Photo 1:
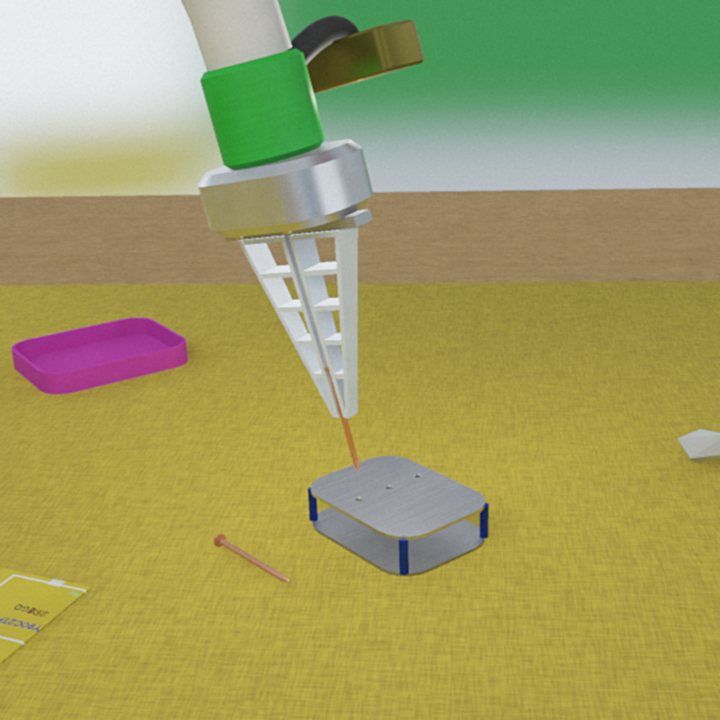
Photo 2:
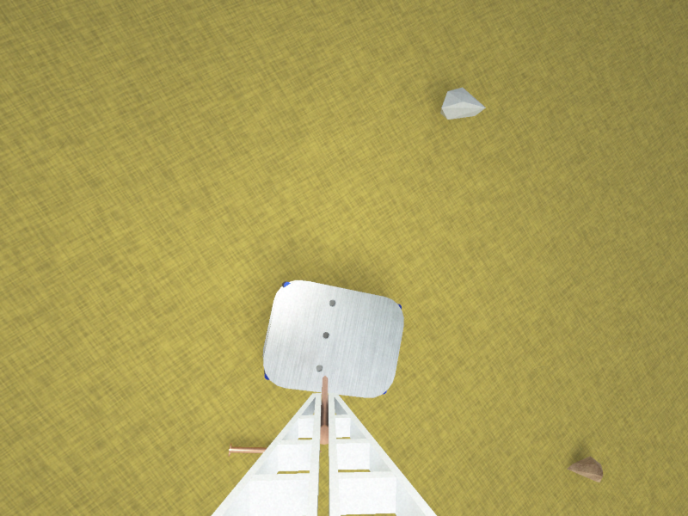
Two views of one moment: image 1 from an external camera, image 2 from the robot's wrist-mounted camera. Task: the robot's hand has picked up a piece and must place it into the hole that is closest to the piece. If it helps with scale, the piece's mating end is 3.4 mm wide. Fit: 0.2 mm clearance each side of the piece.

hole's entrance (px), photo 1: (358, 499)
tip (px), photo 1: (358, 472)
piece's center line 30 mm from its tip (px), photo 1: (344, 421)
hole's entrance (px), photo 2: (319, 368)
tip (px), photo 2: (325, 375)
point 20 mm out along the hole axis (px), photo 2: (325, 378)
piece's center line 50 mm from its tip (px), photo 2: (324, 420)
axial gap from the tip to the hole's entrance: 15.8 mm
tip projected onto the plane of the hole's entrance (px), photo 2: (320, 368)
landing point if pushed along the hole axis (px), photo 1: (359, 499)
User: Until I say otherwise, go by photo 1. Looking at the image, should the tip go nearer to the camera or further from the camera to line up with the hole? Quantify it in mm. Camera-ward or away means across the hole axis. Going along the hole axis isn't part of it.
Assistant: further, 0.3 mm
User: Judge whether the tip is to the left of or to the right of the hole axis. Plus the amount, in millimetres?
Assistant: right, 0.4 mm
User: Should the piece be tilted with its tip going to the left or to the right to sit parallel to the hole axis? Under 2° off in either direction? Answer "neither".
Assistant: left
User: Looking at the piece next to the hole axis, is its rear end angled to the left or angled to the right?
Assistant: left
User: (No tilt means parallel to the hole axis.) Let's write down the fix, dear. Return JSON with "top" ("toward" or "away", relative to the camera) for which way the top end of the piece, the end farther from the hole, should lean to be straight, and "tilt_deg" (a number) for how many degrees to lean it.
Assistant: {"top": "toward", "tilt_deg": 3.8}
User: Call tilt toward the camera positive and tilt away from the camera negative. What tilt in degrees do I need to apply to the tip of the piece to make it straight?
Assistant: -3.8°
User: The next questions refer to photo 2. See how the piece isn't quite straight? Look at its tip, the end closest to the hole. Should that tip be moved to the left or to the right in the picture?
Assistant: Left
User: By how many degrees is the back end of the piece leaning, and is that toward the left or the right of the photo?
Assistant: 11.6°, toward the left.
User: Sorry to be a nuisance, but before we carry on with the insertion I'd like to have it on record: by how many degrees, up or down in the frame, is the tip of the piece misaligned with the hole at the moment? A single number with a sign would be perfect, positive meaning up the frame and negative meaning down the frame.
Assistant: +5.0°
